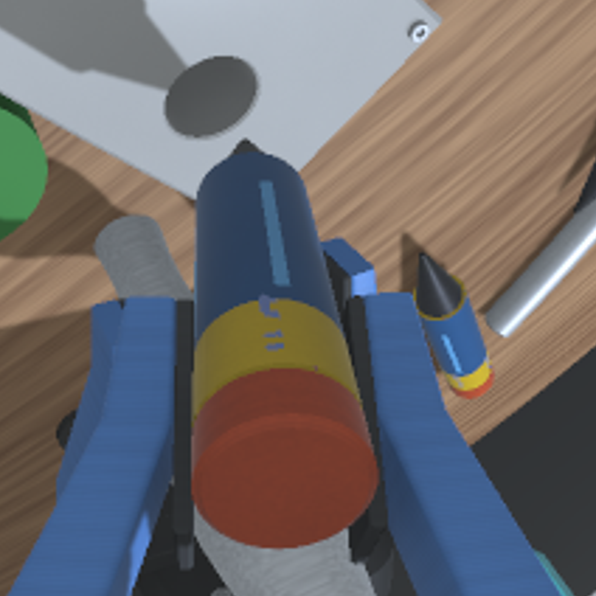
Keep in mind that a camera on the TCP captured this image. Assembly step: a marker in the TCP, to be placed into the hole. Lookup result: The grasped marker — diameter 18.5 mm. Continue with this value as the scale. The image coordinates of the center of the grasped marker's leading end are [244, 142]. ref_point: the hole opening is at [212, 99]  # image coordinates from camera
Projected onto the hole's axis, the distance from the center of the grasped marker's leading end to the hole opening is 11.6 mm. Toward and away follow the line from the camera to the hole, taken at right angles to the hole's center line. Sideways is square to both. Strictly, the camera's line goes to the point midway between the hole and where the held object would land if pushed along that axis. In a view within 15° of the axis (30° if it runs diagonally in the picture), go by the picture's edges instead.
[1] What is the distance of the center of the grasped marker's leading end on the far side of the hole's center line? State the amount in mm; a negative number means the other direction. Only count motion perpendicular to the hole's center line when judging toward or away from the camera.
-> +3.5
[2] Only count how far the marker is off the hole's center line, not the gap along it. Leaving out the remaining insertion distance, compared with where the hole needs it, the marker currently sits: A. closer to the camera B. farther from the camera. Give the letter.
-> B
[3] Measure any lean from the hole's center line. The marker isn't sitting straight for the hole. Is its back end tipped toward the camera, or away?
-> Toward
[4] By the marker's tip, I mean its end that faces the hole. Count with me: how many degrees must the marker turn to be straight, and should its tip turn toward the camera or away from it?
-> 29 degrees, toward the camera.
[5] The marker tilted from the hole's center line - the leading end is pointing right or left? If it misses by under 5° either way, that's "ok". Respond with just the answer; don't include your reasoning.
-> right
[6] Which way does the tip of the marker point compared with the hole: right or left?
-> Right
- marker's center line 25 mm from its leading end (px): [250, 193]
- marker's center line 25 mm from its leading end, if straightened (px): [302, 228]
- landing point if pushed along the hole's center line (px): [221, 108]
